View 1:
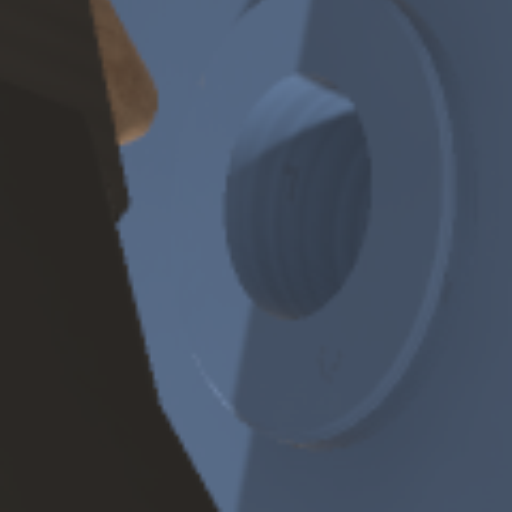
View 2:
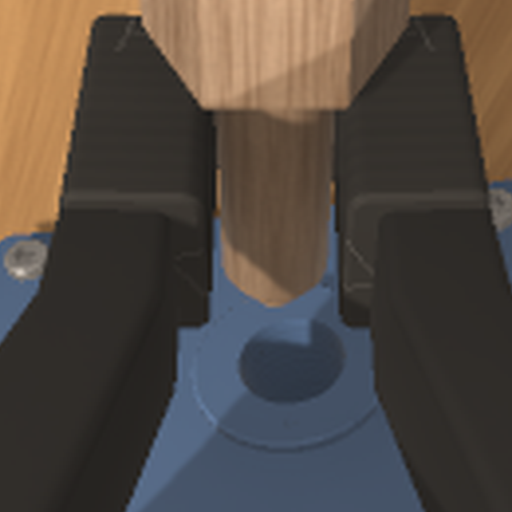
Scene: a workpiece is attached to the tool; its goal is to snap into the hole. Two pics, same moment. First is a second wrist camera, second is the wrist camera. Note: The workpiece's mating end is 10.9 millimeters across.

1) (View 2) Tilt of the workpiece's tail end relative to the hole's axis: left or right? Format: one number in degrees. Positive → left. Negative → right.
-9

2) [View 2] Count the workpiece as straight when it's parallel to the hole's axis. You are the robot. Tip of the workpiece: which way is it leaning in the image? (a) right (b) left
b

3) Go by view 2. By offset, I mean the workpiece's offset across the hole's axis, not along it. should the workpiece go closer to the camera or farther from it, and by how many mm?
closer to the camera, 2 mm

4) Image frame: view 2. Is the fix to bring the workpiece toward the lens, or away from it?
Toward the lens, 2 mm.

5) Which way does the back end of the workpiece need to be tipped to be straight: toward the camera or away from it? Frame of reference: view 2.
The back end needs to be tipped away from the camera.
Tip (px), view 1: (132, 104)
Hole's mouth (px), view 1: (294, 193)
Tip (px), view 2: (275, 294)
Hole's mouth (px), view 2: (291, 360)
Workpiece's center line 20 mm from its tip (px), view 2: (275, 175)
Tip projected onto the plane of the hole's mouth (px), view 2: (289, 344)
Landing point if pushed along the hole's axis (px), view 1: (283, 154)

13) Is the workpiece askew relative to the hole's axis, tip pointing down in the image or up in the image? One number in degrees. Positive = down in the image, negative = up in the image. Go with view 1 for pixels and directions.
3

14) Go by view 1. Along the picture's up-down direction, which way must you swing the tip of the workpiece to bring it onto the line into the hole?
Upward

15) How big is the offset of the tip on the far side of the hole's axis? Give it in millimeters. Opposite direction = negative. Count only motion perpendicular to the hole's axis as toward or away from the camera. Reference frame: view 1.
2
